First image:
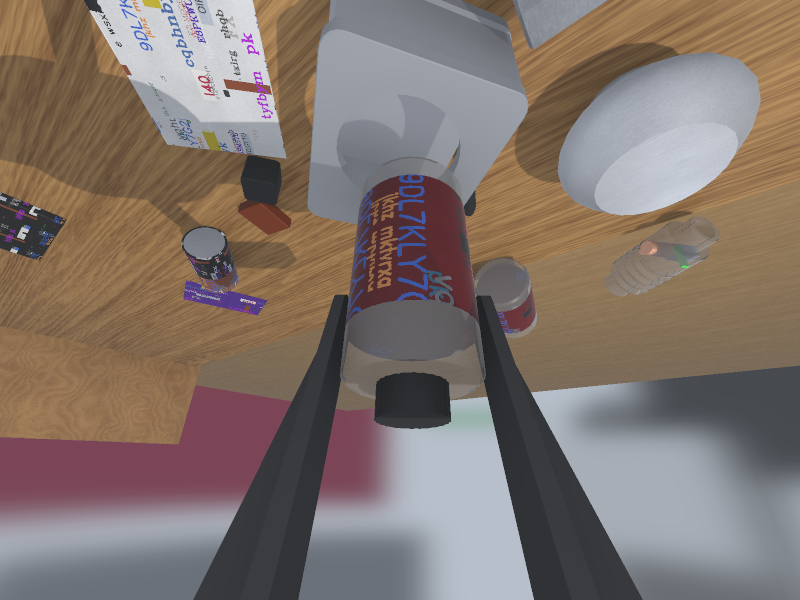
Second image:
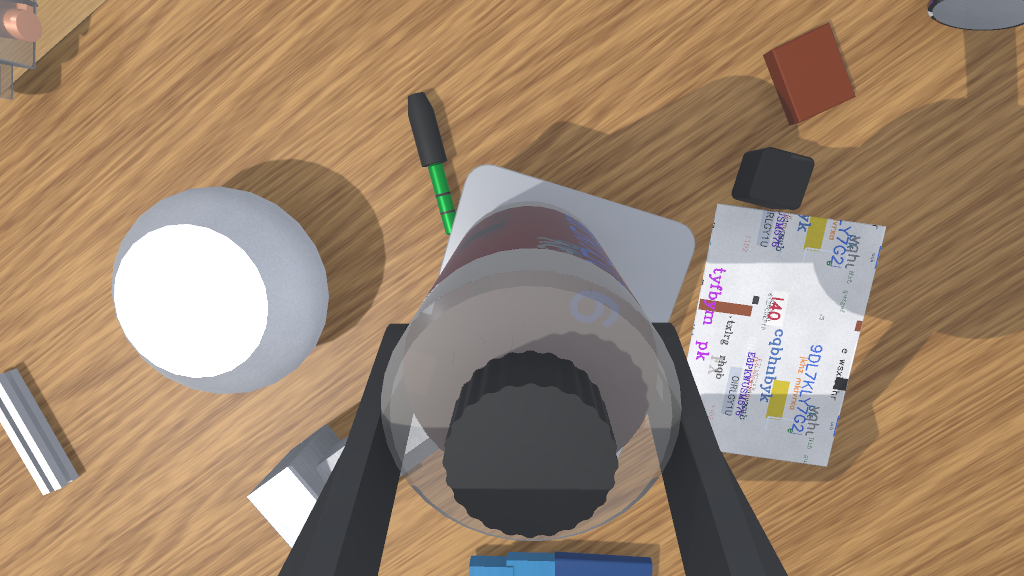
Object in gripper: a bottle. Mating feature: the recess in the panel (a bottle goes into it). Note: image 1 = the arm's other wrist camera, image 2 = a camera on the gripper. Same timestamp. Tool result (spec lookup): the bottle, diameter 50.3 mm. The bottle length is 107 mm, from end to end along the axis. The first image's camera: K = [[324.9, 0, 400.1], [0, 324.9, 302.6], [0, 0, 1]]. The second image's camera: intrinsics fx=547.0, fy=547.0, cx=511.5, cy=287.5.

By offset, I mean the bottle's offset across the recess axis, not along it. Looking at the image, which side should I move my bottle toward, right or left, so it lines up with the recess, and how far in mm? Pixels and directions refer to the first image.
Left, 6.1 mm
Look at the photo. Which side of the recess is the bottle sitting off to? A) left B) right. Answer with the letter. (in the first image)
B
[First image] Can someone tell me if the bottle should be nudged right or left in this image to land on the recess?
It should be nudged left.
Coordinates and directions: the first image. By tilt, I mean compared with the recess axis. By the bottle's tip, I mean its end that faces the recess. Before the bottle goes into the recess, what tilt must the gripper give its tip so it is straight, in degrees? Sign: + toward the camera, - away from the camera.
+6°
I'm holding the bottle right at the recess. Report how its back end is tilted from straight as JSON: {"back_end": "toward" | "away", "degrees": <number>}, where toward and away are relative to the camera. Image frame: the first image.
{"back_end": "toward", "degrees": 6}
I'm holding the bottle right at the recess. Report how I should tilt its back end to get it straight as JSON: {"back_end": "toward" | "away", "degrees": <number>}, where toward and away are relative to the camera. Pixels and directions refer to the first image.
{"back_end": "away", "degrees": 6}
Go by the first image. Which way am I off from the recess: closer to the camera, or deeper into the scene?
Deeper into the scene.
